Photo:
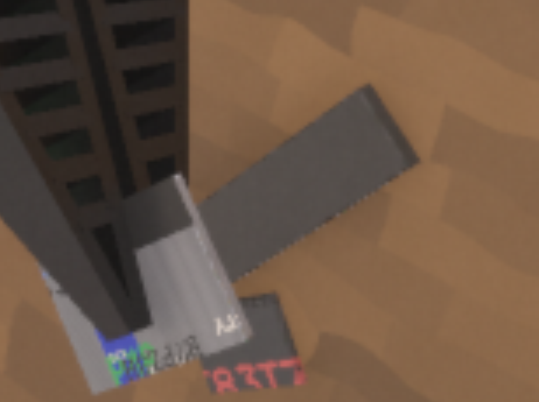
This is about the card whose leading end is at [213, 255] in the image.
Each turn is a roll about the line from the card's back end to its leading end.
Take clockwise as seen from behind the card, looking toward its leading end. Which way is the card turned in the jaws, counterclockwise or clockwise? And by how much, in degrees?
Clockwise, 5°

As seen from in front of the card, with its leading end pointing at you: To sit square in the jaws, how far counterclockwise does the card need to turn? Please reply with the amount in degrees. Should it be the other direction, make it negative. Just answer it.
-5

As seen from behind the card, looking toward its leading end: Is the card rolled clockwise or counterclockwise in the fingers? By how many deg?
Clockwise, 5°
